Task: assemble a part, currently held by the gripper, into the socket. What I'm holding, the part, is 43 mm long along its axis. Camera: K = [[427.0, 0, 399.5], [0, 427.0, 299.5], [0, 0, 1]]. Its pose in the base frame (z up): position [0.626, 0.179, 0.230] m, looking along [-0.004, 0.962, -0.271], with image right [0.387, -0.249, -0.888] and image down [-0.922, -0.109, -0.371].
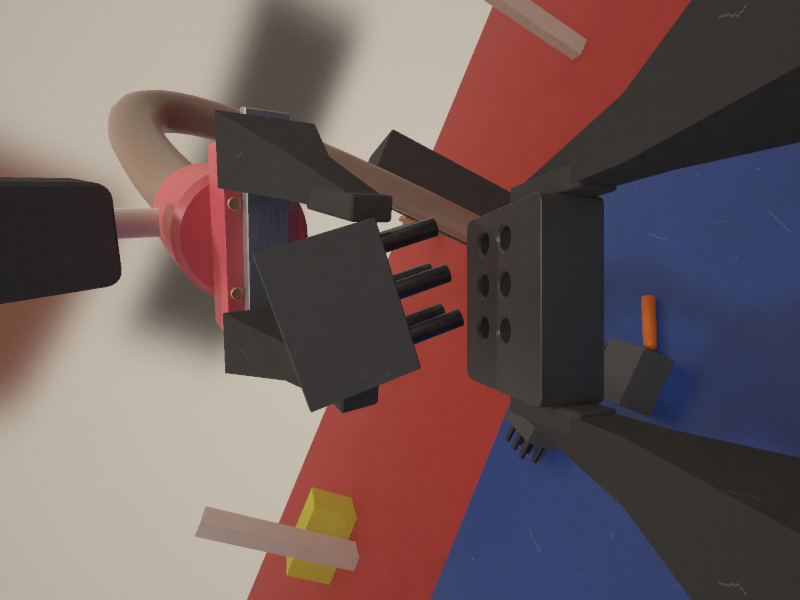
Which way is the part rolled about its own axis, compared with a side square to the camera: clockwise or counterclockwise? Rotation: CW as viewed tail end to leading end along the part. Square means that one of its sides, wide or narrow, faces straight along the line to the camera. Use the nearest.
clockwise
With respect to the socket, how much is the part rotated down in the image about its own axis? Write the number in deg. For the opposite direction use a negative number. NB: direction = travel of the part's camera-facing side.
7
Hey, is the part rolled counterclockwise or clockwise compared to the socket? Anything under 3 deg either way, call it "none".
clockwise
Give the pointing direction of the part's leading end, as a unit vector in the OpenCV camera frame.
[0.92, -0.33, 0.23]
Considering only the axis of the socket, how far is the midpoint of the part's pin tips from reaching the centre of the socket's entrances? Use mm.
15.5 mm
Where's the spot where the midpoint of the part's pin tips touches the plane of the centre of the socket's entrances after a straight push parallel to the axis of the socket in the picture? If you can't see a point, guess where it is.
(491, 272)
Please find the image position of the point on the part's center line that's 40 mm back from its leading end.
(291, 323)
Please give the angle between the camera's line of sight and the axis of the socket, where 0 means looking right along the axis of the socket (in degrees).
63 deg
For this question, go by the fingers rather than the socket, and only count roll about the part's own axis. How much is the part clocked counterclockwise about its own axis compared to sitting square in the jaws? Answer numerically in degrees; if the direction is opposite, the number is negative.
11
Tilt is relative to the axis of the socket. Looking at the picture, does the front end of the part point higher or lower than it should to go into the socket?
higher
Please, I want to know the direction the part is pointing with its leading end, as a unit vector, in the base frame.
[0.66, 0.03, -0.75]
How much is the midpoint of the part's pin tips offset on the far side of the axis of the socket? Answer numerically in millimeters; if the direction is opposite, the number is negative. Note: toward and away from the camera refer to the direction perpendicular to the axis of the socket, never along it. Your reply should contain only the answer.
0.7
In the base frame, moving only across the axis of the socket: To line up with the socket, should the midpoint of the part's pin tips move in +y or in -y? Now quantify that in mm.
-y, 0.8 mm
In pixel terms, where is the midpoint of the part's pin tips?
(438, 271)
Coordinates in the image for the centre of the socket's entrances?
(492, 285)
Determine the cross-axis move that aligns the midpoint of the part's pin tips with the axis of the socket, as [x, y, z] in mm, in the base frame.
[-3.1, -0.8, -1.3]
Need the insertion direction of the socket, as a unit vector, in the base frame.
[0.37, 0.00, -0.93]
